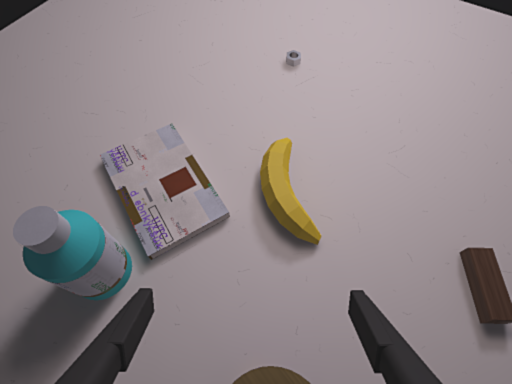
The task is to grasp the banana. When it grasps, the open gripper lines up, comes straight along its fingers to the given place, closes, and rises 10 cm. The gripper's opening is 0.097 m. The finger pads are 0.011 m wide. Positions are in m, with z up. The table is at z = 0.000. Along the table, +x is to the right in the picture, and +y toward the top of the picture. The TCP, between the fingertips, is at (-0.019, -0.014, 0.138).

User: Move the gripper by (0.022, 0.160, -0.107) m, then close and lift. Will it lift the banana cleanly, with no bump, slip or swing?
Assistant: No.

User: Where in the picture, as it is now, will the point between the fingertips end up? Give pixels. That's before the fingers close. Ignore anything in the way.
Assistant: (274, 159)

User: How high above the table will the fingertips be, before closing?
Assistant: 0.031 m

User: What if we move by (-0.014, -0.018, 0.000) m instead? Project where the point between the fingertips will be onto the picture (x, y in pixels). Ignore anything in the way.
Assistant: (222, 341)

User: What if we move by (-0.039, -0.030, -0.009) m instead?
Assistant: (169, 369)

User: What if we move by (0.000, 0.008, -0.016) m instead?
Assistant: (251, 292)

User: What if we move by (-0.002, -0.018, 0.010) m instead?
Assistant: (246, 338)

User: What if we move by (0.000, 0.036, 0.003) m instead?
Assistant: (252, 231)

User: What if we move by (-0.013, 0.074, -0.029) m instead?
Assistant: (232, 197)

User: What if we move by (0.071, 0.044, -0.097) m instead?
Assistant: (337, 268)
